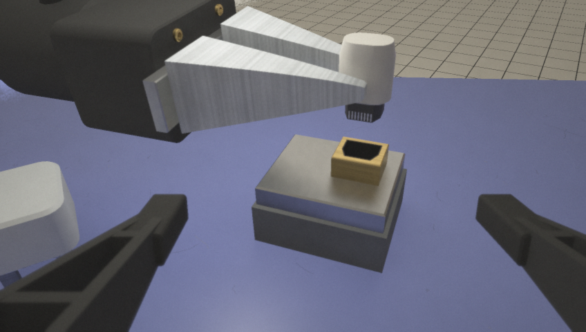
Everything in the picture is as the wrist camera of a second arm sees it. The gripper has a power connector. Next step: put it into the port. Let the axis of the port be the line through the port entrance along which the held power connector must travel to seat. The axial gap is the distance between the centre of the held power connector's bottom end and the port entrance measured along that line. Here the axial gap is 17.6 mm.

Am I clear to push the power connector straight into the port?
Yes. It's lined up and straight, so guide it straight in.
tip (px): [363, 114]
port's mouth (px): [360, 150]
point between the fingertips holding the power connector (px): [371, 80]
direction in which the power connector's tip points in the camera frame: [0.03, 0.82, 0.57]
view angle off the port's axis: 57.7°
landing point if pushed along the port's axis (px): [360, 150]
